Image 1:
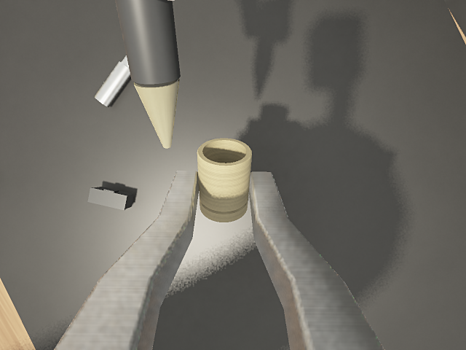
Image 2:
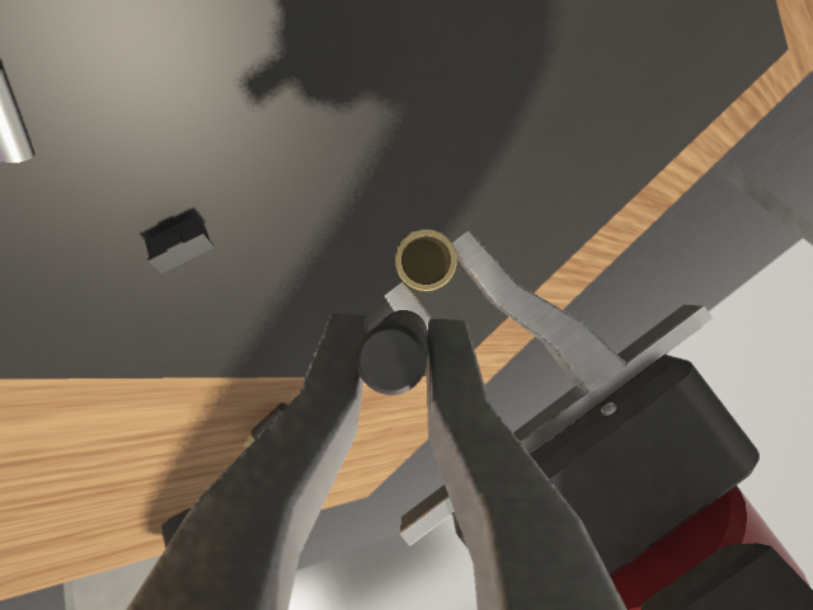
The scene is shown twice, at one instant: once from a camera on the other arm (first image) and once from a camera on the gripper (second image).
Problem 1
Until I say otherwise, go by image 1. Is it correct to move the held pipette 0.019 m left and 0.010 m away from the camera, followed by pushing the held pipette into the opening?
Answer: No. That move goes the wrong way. Tilt the held pipette's back end 2.1° right and 2.6° towards the camera, pivoting on its leading end. Move the held pipette 0.019 m right and 0.010 m away from the camera. Then push it straight in.
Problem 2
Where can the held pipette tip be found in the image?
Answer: (167, 146)
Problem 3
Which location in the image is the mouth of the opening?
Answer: (224, 150)
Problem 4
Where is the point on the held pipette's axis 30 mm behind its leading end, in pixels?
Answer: (149, 36)
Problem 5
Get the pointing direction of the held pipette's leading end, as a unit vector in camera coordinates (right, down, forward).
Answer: [0.02, 0.83, 0.56]
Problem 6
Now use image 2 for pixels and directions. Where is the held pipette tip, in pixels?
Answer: (407, 326)
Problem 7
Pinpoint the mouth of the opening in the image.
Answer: (426, 259)
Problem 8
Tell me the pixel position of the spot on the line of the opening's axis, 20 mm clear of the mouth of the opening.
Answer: (429, 257)
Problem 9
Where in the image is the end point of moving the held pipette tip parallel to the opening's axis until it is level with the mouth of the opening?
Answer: (406, 324)
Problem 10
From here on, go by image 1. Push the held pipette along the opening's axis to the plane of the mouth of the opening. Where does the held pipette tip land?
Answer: (170, 170)
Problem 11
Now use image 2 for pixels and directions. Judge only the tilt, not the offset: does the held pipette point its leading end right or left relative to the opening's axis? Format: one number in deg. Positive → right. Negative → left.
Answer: 3.3
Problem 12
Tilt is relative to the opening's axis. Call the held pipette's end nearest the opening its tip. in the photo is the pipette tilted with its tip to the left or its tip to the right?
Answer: right
